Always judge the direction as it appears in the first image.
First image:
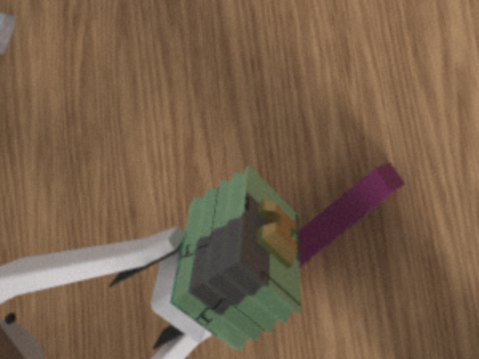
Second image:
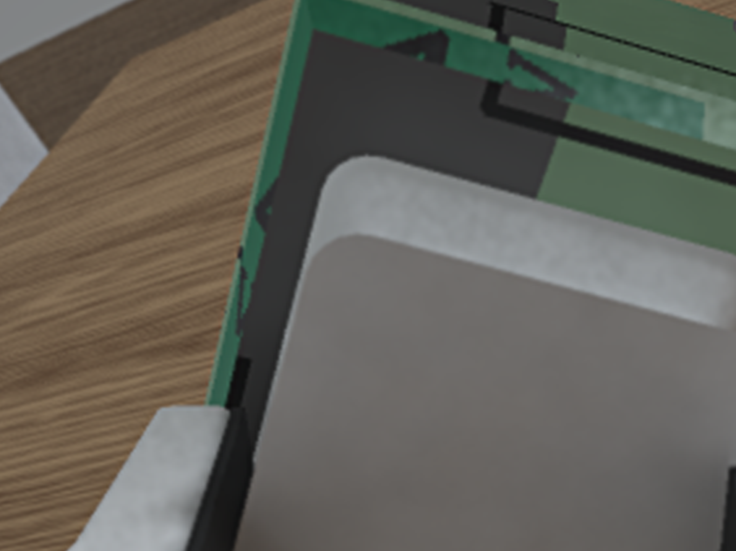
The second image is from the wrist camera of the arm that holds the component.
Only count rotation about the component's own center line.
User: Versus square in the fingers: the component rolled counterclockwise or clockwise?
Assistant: Counterclockwise
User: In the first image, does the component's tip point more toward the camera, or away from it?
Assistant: Toward
